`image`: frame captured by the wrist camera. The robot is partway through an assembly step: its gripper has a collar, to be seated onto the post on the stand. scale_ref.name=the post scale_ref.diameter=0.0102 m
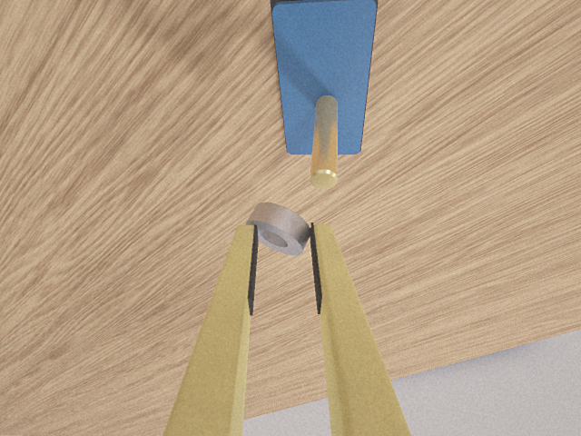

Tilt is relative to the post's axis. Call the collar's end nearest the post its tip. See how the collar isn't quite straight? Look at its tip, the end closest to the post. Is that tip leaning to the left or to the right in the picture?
Right
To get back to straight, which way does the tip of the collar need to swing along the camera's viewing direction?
Away from the camera
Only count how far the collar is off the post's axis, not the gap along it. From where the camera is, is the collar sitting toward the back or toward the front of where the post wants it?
back
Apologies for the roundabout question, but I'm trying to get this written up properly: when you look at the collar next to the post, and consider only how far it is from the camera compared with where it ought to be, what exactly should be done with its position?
Move it closer to the camera
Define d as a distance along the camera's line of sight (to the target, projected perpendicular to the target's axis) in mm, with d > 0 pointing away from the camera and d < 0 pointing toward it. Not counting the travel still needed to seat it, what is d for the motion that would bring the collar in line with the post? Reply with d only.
-13.0
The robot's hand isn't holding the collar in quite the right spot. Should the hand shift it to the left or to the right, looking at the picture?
It should shift it to the right.
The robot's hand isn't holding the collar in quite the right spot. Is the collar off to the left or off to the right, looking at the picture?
It's off to the left.
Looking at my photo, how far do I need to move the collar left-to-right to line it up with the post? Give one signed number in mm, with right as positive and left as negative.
+13.7 mm
